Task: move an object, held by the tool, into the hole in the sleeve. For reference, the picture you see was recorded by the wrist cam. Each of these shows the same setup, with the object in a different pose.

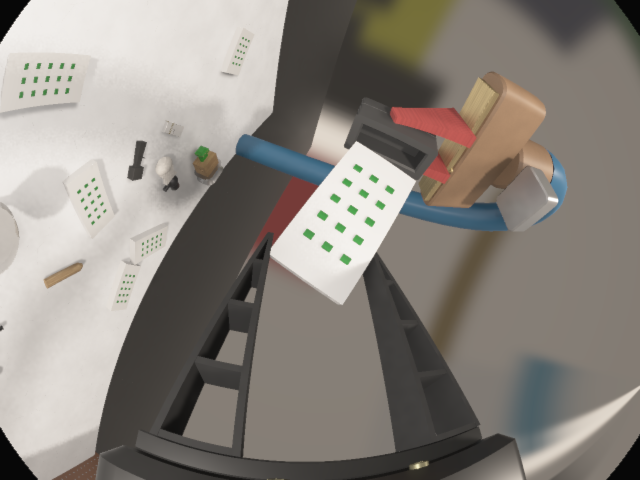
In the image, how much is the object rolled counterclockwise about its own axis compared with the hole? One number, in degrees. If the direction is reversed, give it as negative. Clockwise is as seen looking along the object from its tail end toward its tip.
0

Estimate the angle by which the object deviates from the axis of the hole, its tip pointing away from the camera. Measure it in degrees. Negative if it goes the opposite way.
-10
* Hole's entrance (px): (390, 148)
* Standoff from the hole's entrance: 19 mm

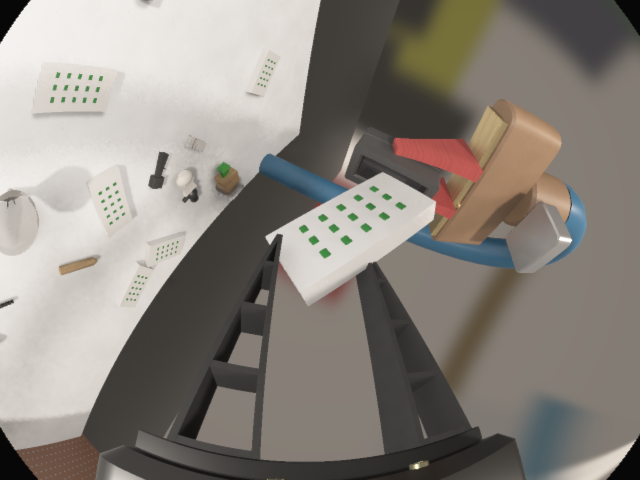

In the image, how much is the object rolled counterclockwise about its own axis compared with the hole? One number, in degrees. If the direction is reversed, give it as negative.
26

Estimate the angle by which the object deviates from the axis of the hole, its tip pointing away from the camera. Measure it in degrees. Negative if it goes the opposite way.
-9
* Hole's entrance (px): (390, 181)
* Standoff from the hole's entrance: 12 mm

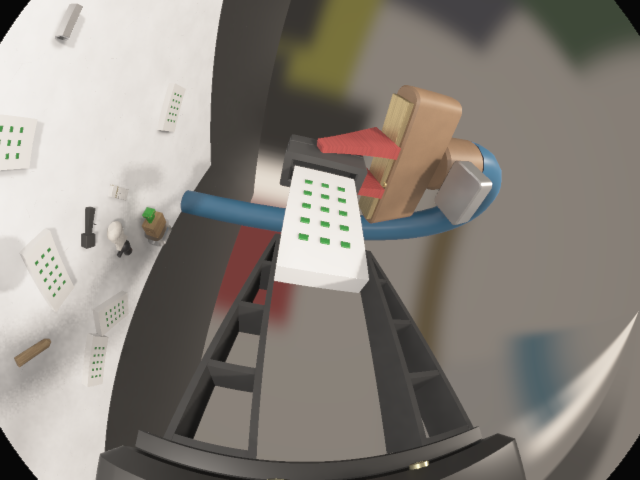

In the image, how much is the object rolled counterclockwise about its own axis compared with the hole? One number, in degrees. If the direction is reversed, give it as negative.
0

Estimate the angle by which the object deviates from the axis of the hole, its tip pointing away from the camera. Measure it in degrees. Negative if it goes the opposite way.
0
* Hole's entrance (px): (322, 177)
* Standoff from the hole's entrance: 3 mm

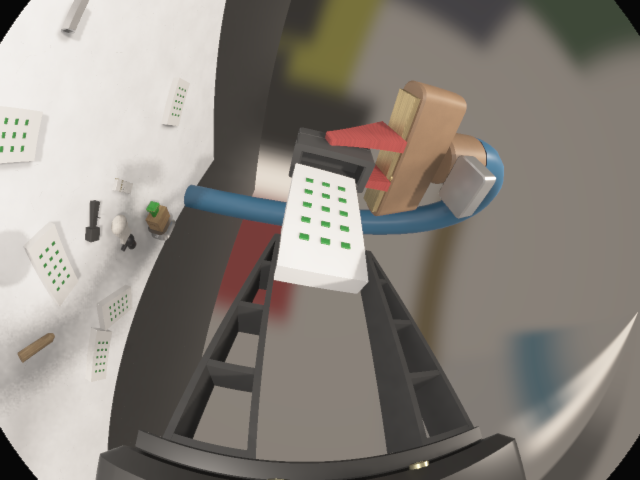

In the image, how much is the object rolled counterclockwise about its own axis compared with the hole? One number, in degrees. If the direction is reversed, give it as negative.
-2

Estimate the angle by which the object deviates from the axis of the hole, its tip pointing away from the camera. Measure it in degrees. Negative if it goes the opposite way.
0
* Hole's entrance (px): (331, 169)
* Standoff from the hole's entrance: 9 mm

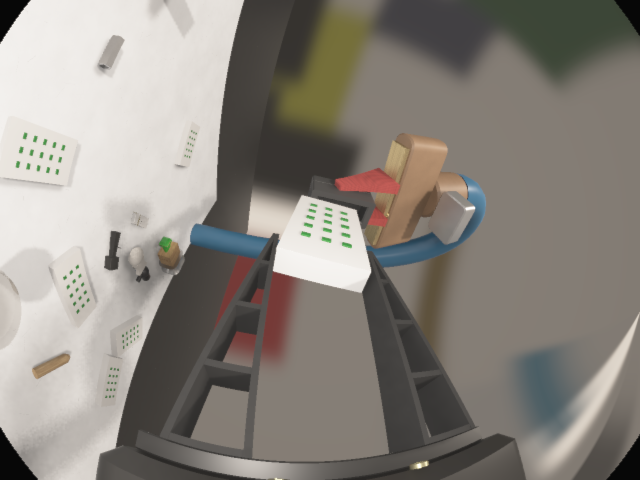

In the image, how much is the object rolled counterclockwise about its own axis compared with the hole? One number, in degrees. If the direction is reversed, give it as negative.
0

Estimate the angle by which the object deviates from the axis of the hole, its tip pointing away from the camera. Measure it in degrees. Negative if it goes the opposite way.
13
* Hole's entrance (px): (340, 210)
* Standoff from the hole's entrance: 28 mm

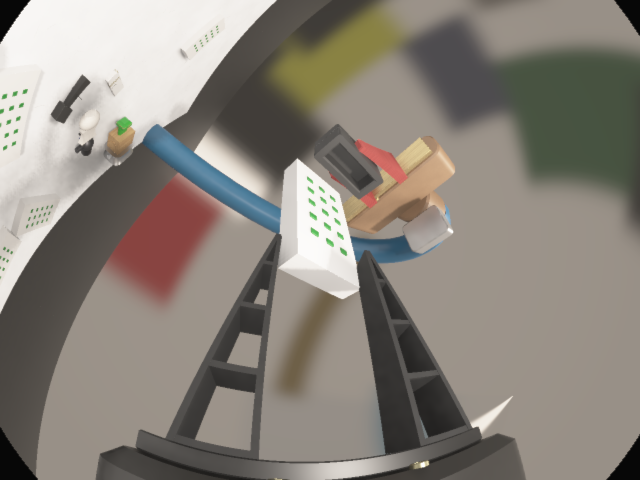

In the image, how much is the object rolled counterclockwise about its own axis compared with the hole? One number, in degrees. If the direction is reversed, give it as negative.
0

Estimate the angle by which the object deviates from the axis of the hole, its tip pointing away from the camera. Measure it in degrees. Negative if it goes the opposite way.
-2
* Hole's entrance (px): (350, 169)
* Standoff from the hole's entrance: 31 mm

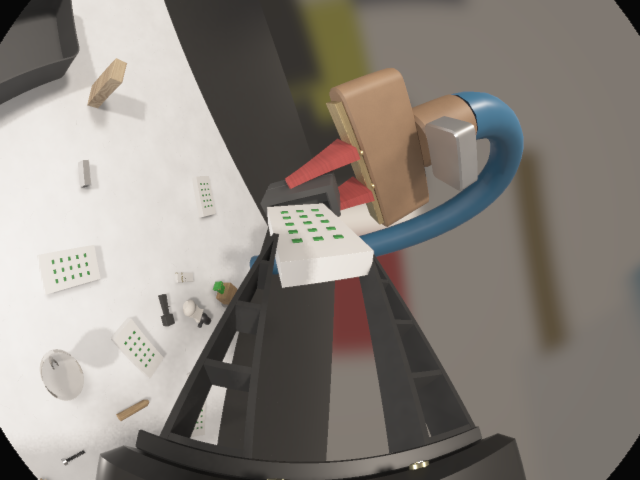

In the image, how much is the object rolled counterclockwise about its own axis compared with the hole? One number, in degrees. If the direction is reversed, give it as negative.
-19

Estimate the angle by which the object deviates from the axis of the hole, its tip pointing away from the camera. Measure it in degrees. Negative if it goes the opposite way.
21
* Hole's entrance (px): (300, 209)
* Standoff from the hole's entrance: 9 mm

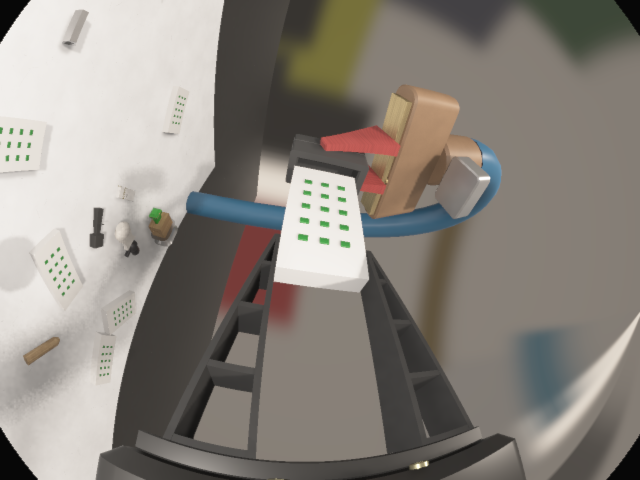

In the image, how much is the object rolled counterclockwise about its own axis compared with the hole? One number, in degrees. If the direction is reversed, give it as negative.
0

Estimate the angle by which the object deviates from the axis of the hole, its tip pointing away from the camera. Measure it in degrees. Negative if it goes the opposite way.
0
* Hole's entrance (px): (326, 174)
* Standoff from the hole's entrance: 11 mm
